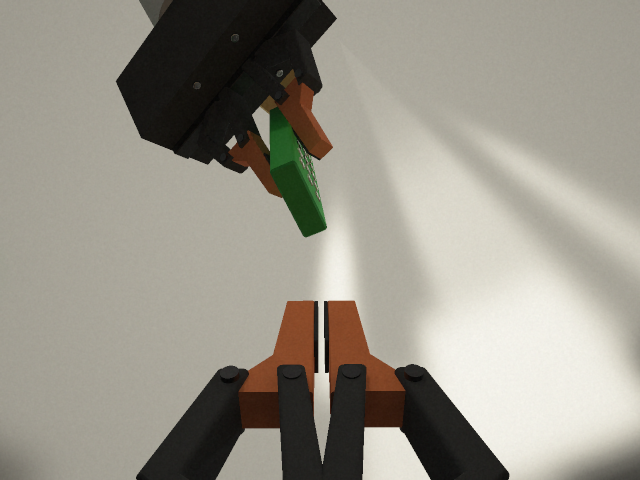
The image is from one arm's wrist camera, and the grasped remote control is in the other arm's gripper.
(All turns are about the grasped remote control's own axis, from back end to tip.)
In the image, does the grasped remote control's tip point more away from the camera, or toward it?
Toward
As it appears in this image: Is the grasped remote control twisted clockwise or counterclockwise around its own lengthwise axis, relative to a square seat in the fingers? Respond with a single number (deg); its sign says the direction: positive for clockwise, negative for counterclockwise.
23
